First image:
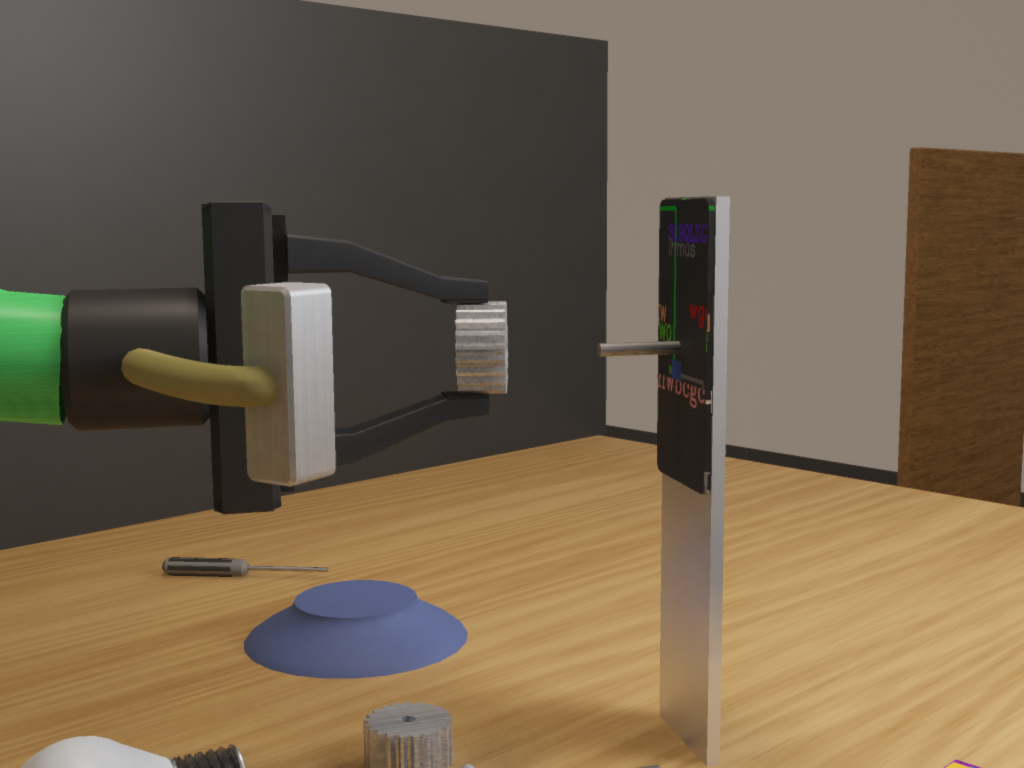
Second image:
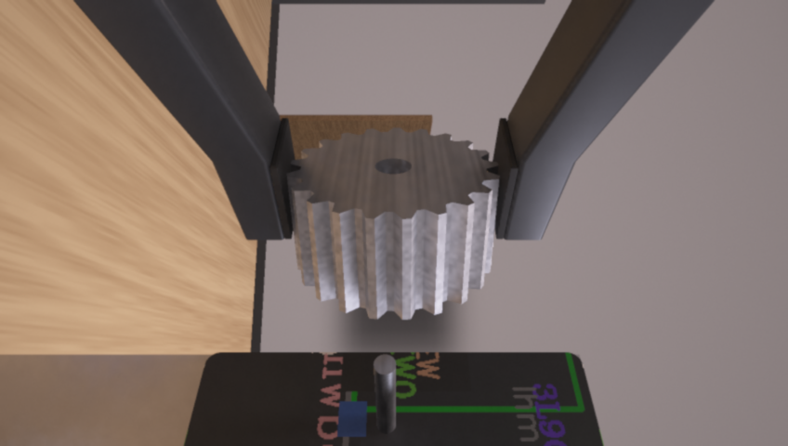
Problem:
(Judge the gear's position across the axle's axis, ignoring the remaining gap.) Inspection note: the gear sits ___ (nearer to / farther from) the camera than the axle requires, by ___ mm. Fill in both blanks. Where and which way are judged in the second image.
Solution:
Farther from, 1.8 mm

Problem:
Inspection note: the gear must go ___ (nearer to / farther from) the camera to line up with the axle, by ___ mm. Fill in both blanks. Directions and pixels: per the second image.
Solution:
Nearer to, 1.8 mm

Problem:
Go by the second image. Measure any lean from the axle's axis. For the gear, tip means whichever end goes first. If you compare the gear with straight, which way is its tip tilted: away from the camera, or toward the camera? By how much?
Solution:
Toward the camera, 16 degrees

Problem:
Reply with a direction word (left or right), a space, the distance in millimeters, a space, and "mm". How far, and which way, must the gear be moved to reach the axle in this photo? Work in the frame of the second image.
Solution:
left 2.4 mm

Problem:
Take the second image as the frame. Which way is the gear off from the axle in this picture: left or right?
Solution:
right

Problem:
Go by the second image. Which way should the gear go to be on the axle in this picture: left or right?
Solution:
left
